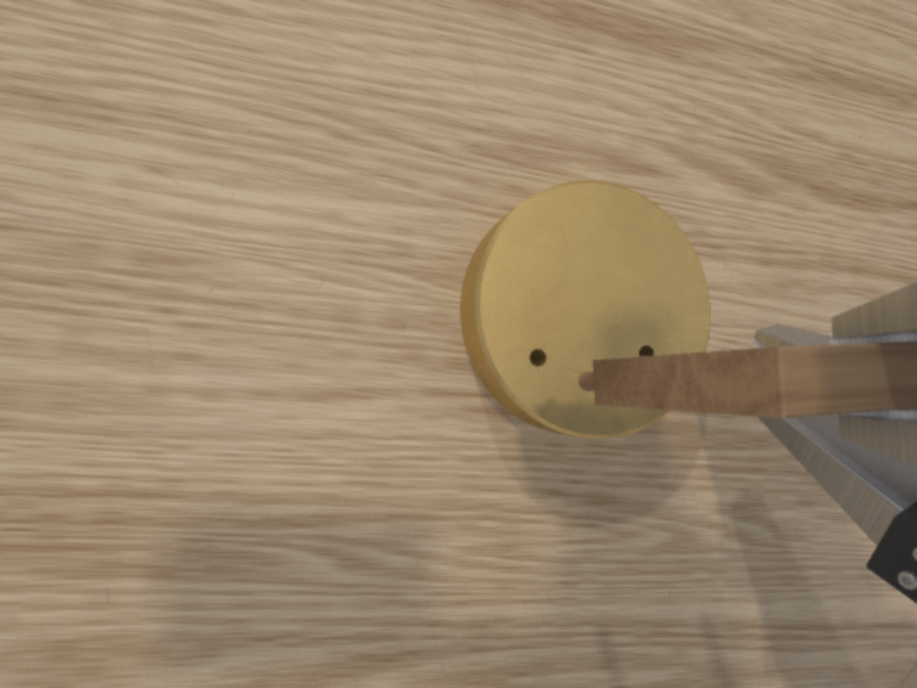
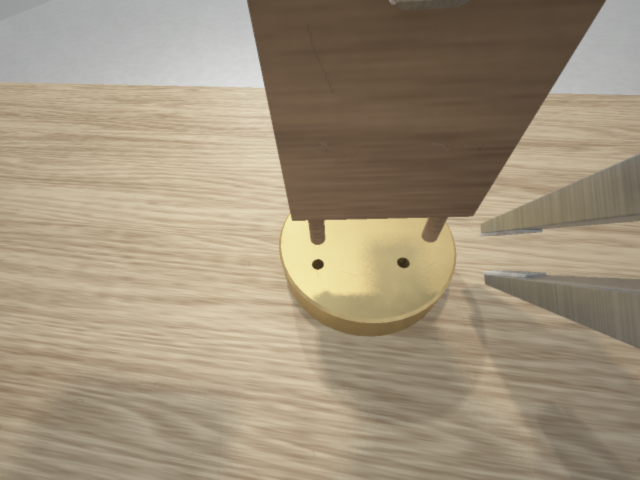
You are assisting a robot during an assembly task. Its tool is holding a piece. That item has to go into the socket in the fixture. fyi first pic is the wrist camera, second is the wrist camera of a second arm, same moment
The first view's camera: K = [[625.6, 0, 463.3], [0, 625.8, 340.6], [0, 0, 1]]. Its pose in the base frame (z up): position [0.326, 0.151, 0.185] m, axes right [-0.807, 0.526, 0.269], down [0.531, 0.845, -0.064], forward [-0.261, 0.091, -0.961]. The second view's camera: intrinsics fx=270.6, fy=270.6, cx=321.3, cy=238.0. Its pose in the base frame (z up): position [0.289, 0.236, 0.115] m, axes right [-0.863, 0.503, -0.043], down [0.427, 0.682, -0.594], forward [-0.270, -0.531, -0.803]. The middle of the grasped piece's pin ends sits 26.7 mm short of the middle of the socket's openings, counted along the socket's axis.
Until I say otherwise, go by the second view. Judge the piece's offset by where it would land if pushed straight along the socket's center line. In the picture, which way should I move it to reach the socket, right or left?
left
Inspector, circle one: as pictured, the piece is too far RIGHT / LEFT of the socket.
Right
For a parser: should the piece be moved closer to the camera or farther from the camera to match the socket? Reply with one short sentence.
It should be moved farther from the camera.
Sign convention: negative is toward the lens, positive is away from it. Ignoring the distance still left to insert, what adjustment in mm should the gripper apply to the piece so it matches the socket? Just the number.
6.4
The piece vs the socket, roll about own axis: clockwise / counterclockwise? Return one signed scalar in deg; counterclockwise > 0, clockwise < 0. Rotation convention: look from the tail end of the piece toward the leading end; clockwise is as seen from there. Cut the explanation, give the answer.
0
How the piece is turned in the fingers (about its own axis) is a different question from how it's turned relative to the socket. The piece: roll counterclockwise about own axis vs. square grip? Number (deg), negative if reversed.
0
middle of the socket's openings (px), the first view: [593, 355]
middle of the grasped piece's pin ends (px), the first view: [649, 378]
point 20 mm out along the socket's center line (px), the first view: [629, 352]
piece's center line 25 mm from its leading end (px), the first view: [713, 377]
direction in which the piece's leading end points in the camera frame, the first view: [-0.27, 0.06, 0.96]
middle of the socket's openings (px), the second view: [360, 263]
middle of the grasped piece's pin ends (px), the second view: [372, 238]
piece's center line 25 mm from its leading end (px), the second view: [383, 179]
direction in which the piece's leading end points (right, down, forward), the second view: [0.04, 0.59, 0.80]
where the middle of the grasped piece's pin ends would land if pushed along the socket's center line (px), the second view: [365, 278]
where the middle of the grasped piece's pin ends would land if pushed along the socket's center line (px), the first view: [599, 378]
